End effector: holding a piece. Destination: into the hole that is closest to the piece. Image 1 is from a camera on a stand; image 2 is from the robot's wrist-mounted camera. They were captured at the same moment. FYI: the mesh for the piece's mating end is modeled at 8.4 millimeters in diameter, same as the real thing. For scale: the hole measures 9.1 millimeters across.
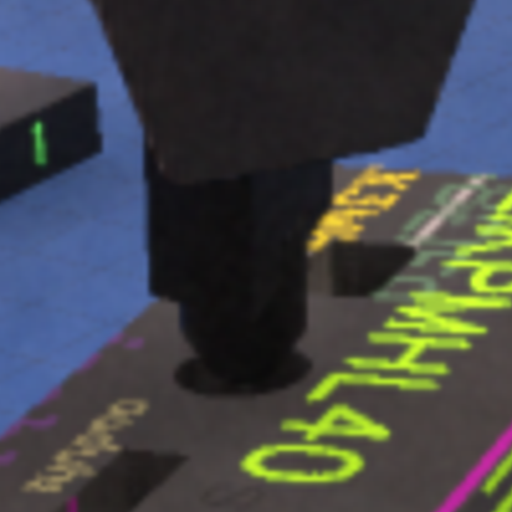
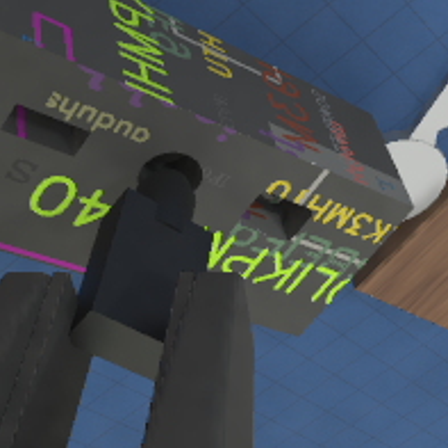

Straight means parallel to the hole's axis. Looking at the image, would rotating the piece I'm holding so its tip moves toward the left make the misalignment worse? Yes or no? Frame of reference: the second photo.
No
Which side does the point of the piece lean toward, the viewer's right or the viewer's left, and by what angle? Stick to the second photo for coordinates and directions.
The viewer's right, 17°
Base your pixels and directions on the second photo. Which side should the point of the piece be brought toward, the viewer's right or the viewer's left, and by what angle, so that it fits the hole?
The viewer's left, 17°
